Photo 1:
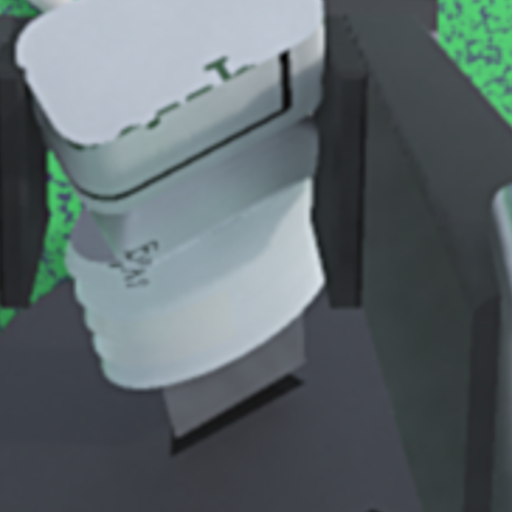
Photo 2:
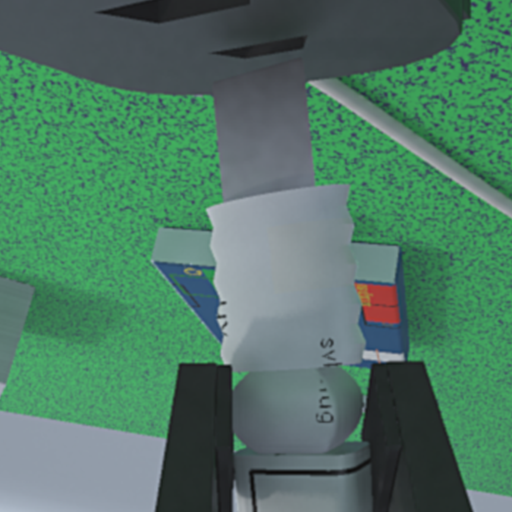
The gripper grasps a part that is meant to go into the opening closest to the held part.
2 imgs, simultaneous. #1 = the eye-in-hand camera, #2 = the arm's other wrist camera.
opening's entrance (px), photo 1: [226, 397]
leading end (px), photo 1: [229, 381]
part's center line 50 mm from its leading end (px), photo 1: [192, 162]
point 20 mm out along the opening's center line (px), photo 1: [231, 316]
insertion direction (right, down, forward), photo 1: [0.00, 0.64, 0.77]
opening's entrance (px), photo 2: [265, 49]
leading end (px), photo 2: [263, 73]
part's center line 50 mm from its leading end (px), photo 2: [294, 390]
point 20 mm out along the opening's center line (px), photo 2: [265, 178]
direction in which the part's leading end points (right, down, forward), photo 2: [-0.10, -1.00, 0.00]
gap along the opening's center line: 4 mm
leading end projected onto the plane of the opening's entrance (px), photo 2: [263, 49]
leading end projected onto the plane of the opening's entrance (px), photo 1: [228, 395]
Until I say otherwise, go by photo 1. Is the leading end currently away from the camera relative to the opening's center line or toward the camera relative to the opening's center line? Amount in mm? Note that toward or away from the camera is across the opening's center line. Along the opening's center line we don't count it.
0 mm
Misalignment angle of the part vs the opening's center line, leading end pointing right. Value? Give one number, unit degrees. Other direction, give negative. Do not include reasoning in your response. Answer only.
5
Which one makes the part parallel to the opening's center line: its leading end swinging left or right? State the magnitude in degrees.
left, 5°
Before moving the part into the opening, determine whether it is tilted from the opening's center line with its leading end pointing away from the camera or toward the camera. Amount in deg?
away, 4°
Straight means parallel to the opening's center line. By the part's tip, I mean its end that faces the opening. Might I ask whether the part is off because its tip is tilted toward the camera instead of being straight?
No
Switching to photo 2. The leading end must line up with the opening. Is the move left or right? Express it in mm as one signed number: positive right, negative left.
0
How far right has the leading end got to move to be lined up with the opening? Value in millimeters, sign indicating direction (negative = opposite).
0
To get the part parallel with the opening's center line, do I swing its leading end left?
no
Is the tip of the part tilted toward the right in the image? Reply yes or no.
no
